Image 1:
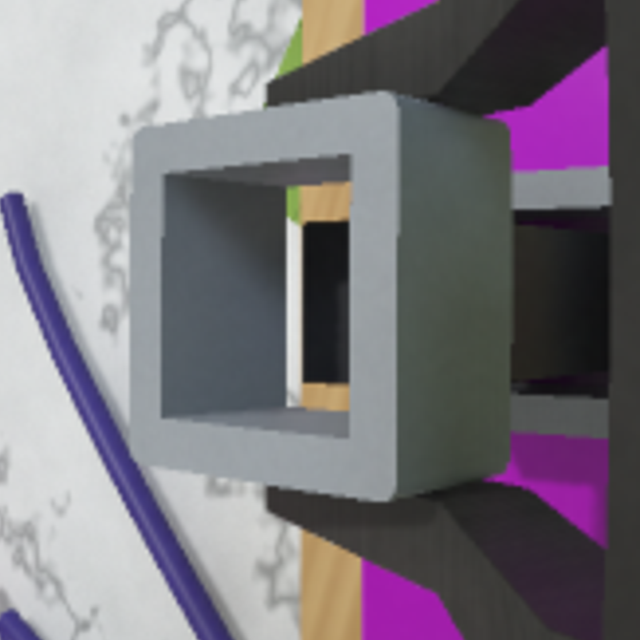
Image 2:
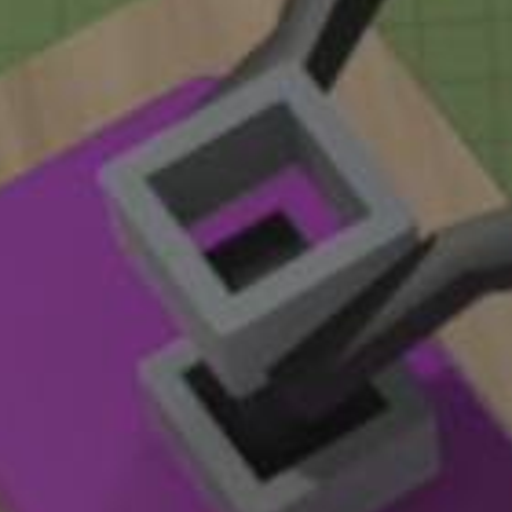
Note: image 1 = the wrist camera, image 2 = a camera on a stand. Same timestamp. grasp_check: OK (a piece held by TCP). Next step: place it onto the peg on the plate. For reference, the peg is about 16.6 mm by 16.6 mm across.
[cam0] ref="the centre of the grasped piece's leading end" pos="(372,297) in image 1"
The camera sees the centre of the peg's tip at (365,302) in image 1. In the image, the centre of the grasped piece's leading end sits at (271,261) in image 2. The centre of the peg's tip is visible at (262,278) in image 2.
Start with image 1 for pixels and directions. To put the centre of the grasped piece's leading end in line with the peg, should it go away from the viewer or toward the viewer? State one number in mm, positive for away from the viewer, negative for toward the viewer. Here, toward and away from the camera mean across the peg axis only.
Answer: 2.2
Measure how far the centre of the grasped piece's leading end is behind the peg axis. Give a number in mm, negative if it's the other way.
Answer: -2.2
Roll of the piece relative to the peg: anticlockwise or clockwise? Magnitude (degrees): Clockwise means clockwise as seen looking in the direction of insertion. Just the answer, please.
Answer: 0 degrees
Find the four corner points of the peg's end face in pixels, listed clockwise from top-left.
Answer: (303,222), (434,215), (434,391), (302,382)
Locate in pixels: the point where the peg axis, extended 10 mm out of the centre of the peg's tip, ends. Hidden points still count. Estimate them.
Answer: (298,303)
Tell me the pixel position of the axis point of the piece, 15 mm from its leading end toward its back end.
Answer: (265,296)
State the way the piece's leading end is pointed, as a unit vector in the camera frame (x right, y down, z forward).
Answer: [0.63, 0.01, 0.78]
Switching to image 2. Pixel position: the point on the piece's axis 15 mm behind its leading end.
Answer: (259,204)
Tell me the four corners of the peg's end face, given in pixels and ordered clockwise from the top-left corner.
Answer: (179,265), (280,206), (344,291), (243,350)
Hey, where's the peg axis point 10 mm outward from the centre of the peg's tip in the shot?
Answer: (254,240)
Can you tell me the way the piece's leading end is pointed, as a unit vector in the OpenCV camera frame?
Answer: [-0.02, 0.39, 0.92]
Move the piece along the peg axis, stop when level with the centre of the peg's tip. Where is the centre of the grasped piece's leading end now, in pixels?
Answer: (273,267)
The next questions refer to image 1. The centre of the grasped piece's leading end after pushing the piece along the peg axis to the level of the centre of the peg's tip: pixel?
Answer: (383,297)
